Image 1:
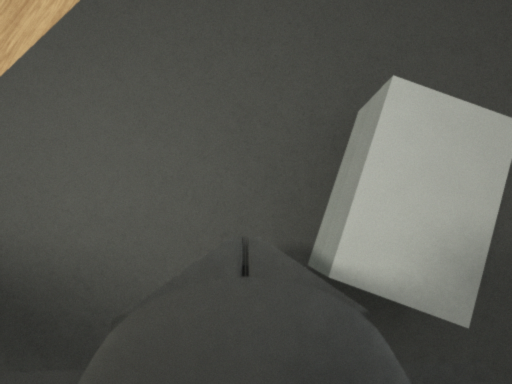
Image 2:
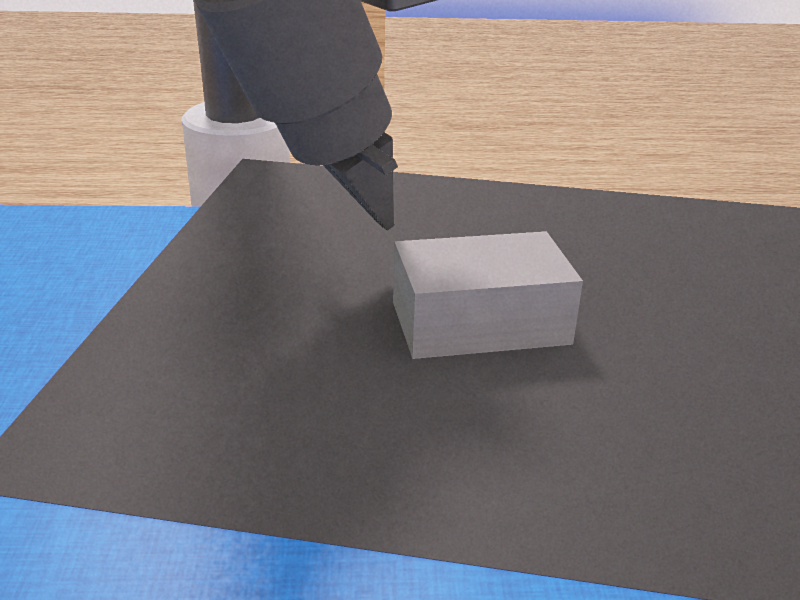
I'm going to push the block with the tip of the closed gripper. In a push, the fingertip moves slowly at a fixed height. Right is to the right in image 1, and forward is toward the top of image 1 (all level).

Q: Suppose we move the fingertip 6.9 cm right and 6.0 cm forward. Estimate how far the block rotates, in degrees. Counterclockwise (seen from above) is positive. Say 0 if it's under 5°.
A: -18

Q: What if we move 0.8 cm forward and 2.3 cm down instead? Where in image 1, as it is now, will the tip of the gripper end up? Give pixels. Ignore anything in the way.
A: (245, 223)

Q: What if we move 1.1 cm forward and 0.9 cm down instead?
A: (245, 217)

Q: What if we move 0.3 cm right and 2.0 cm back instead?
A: (253, 289)

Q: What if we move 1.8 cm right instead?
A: (288, 241)

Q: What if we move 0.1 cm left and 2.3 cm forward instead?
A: (242, 189)

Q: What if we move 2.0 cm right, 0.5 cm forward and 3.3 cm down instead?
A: (282, 230)
